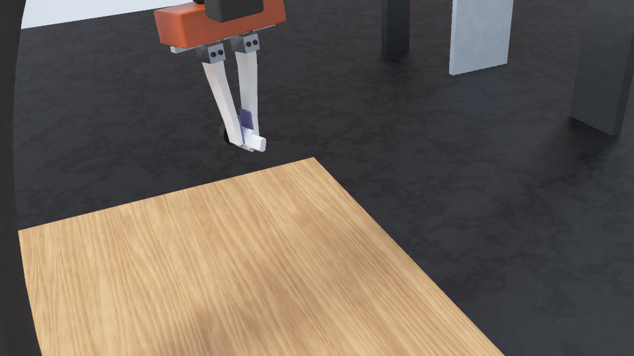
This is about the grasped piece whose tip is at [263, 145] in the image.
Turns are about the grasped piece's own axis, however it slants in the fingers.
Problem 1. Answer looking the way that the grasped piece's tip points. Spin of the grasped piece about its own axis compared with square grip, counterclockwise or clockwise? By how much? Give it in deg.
17 degrees counterclockwise

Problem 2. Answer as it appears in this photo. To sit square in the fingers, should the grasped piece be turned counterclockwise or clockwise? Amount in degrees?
17 degrees counterclockwise

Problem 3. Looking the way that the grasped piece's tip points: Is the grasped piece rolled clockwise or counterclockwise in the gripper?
Counterclockwise

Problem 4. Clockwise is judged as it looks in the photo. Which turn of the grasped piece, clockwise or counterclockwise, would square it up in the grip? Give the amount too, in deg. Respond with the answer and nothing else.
17 degrees counterclockwise
